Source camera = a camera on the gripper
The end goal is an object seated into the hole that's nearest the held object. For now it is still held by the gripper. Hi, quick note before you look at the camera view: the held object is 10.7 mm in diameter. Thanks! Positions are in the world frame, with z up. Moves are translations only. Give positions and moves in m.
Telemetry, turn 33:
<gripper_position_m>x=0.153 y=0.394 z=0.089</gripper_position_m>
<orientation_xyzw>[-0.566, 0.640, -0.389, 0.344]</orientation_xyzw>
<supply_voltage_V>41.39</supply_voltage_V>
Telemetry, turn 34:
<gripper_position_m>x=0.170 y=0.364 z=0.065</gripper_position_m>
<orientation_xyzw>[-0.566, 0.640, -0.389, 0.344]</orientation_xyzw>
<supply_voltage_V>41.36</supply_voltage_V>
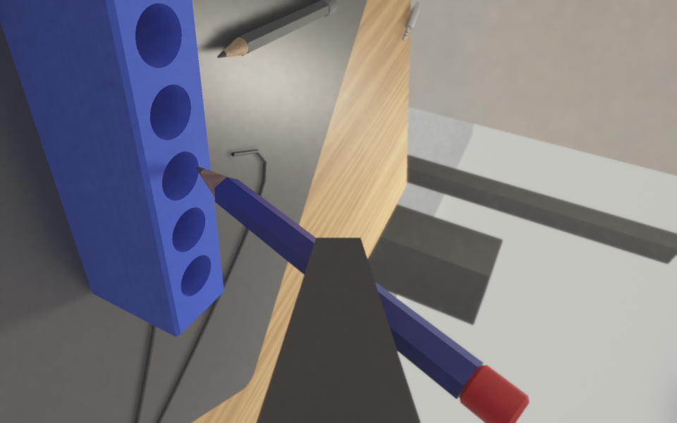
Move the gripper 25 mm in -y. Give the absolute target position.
x=0.170 y=0.339 z=0.065
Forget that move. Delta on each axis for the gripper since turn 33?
x=0.017 y=-0.030 z=-0.024
